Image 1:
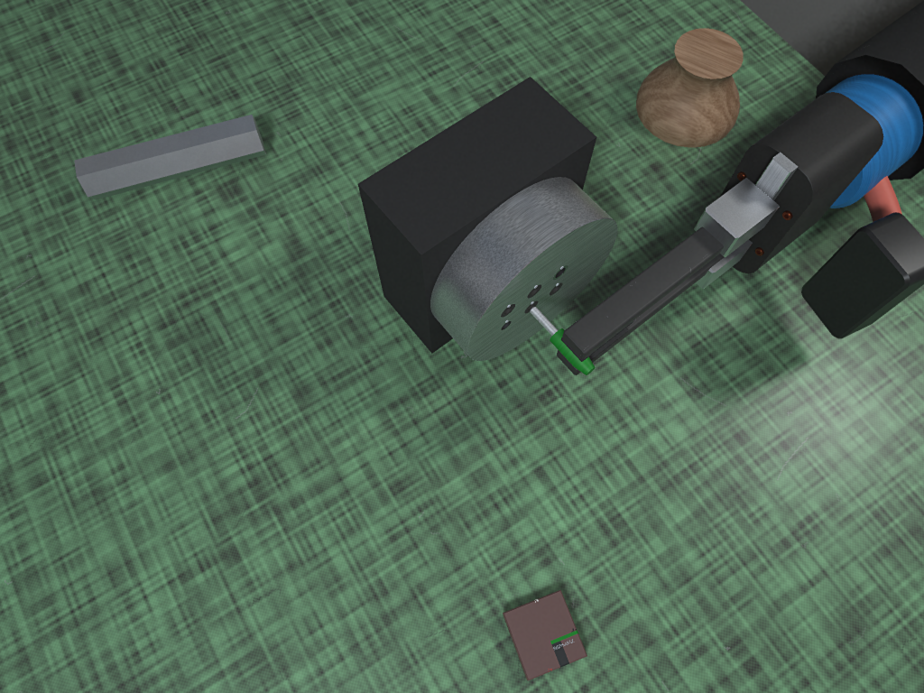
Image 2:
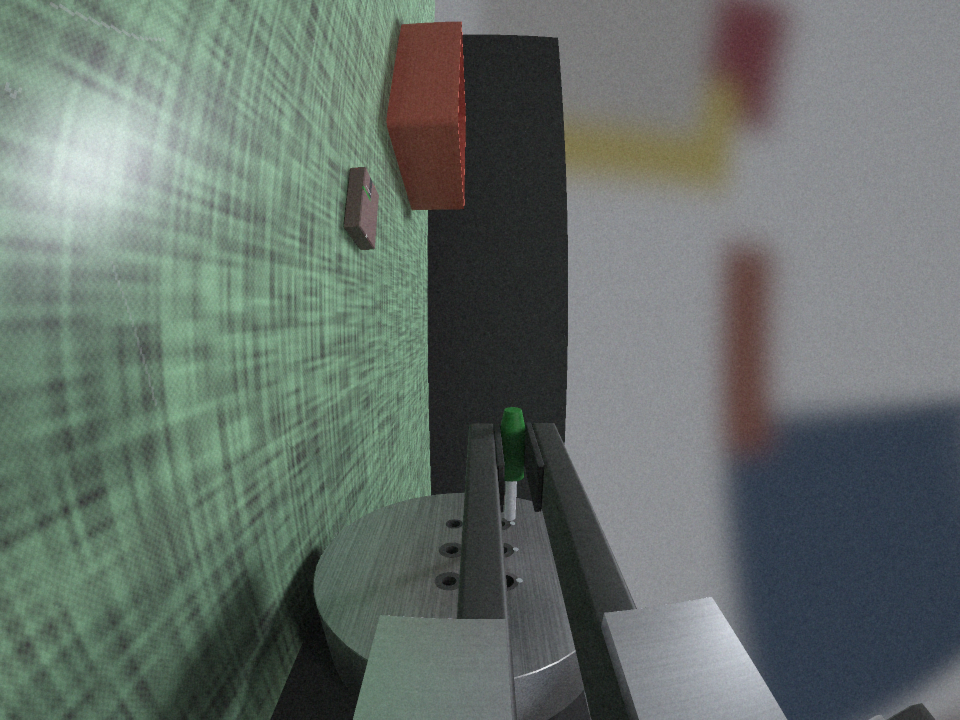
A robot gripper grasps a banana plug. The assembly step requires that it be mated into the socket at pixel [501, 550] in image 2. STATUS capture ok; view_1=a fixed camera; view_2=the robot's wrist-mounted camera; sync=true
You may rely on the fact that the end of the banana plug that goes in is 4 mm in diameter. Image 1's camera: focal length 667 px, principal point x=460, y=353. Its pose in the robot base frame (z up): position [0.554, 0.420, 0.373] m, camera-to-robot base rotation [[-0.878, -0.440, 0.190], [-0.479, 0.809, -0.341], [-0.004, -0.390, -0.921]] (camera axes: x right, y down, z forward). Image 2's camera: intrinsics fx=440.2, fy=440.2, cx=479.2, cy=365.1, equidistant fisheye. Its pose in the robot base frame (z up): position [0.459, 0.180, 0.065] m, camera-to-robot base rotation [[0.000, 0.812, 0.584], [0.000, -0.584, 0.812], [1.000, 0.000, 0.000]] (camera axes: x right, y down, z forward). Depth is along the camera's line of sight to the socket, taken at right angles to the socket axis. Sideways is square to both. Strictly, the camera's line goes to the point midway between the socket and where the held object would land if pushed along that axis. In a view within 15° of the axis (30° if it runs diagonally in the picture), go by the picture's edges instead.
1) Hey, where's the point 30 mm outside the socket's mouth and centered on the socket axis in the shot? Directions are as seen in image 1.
x=574, y=333
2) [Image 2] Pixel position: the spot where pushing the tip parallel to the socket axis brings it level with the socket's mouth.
x=509, y=536
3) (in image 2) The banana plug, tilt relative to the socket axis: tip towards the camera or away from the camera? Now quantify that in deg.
0°
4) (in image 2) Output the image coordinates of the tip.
x=509, y=518
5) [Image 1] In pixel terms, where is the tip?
x=532, y=308
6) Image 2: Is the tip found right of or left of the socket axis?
right
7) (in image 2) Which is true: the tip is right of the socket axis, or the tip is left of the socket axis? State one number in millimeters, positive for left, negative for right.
-2.8
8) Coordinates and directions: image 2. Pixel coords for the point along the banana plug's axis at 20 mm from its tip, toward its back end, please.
x=511, y=470
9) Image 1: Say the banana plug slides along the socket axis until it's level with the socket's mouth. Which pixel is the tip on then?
x=521, y=297
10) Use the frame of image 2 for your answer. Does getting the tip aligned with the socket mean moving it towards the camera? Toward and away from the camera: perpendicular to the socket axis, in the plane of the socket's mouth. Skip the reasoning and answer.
yes
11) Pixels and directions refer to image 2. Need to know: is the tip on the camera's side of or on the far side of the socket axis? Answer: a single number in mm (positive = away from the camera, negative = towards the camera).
+9.0
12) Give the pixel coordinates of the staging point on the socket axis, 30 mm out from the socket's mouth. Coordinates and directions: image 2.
x=502, y=477
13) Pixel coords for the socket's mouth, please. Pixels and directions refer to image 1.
x=534, y=291
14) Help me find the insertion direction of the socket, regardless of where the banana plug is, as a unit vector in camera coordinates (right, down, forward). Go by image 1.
[-0.62, -0.72, 0.31]
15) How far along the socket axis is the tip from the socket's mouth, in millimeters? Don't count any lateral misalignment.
8.0 mm
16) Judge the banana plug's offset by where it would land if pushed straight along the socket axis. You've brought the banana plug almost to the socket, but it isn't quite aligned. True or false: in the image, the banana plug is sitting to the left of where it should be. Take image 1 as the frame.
True
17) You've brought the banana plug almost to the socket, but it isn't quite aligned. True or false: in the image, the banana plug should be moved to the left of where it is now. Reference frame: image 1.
False
